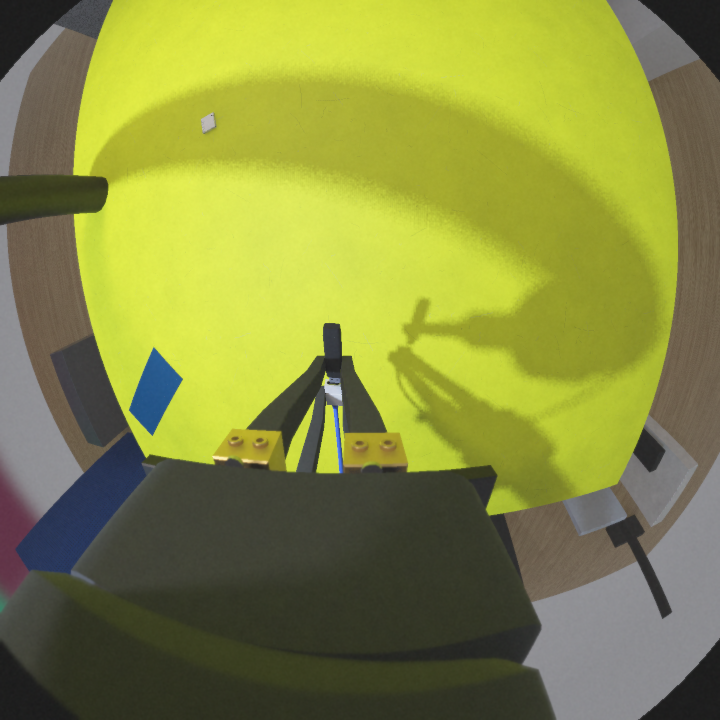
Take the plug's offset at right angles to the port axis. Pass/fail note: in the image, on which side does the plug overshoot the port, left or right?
Right
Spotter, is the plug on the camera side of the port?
Yes
